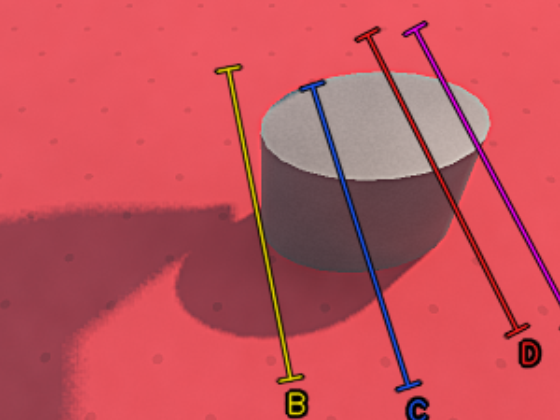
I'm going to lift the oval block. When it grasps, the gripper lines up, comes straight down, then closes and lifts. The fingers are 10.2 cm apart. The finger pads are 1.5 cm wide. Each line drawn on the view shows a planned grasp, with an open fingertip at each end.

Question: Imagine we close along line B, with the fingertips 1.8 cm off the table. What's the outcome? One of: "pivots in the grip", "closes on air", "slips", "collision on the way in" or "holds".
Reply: slips
